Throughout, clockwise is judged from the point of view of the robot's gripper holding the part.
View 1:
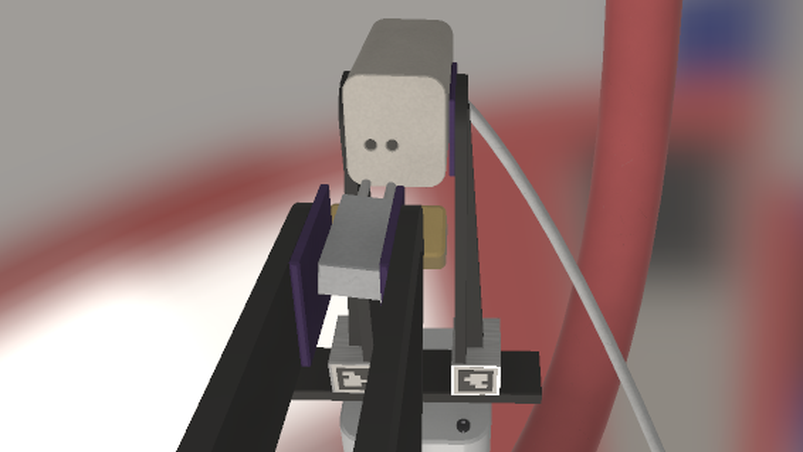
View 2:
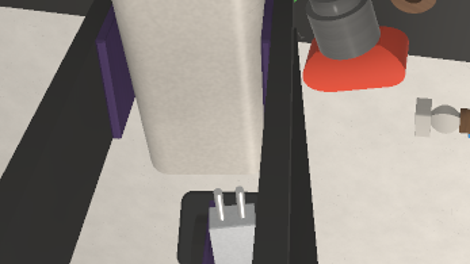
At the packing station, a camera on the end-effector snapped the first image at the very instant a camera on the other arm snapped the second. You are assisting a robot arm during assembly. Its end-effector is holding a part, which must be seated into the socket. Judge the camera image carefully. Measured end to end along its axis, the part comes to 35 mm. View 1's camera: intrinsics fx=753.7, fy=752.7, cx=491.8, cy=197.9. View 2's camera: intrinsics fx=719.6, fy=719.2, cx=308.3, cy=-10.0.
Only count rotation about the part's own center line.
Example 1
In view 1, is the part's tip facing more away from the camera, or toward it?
away

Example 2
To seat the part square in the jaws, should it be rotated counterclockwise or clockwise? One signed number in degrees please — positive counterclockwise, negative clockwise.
6

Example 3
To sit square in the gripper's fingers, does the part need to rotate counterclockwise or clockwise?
counterclockwise

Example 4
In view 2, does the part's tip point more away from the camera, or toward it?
toward
